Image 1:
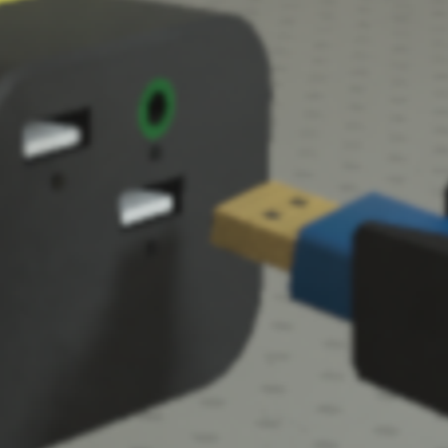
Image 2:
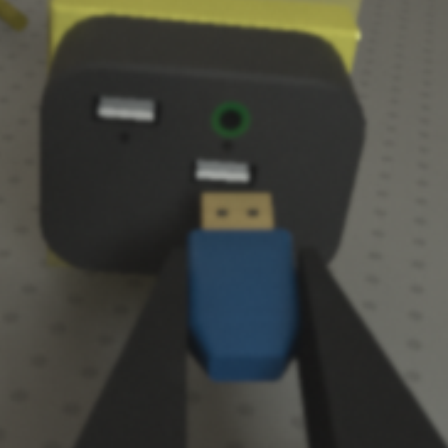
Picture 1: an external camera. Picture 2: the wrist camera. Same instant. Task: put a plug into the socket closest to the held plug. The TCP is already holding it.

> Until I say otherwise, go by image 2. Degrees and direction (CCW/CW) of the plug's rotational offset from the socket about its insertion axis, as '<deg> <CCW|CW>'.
6 CCW
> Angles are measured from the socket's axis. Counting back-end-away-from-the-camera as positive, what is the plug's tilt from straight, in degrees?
8 degrees
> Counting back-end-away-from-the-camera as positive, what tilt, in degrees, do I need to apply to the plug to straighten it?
-8 degrees
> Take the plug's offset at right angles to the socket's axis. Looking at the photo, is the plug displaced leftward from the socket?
No
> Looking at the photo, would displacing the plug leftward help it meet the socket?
Yes
